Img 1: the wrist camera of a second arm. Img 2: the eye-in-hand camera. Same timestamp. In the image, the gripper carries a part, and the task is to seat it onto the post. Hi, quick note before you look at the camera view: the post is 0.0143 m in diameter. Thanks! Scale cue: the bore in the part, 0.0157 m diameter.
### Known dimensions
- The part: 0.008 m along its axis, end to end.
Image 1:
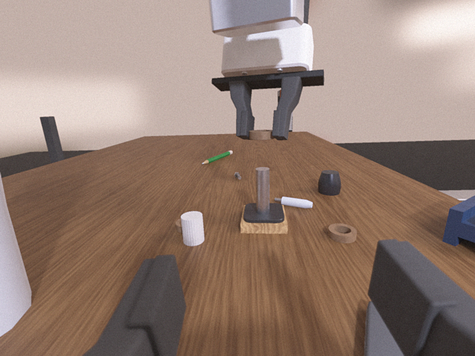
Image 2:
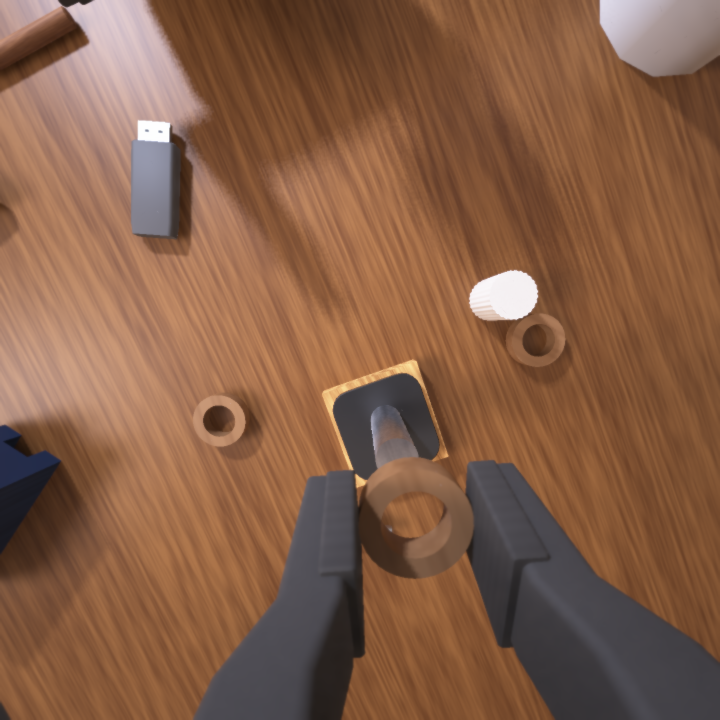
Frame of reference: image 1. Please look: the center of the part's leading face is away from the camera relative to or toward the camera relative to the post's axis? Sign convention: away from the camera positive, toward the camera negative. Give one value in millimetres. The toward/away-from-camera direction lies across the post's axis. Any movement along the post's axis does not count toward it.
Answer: -0.2
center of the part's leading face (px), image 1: x=262, y=138
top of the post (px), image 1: x=262, y=168
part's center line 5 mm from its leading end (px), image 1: x=262, y=133
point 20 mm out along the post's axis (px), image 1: x=262, y=149
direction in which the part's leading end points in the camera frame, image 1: [0.03, 0.96, 0.27]
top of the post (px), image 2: x=397, y=459
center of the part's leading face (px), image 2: x=411, y=507
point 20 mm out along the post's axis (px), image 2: x=405, y=486
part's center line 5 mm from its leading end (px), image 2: x=414, y=518
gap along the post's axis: 31.4 mm
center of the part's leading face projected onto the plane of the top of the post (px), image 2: x=397, y=458
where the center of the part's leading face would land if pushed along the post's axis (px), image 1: x=262, y=168
